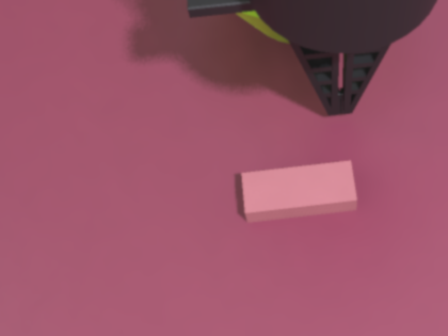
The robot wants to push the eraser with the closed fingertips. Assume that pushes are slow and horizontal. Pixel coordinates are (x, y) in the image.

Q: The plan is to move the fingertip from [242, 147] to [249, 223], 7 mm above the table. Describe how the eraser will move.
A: It slides, and turns counterclockwise by about 40° (seen from above).

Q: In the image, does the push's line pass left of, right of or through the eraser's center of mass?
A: Left of it

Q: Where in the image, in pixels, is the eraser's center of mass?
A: [299, 191]
